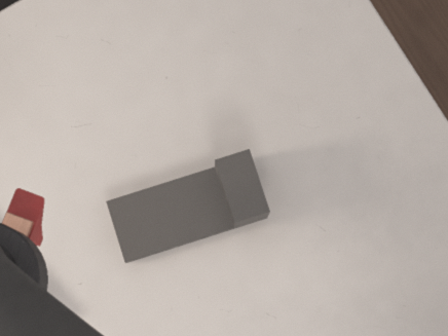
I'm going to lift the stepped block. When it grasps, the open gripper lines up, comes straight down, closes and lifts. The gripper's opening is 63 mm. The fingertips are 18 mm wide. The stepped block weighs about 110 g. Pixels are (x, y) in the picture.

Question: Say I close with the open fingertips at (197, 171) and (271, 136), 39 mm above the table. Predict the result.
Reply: It's held firmly, and lifts cleanly.
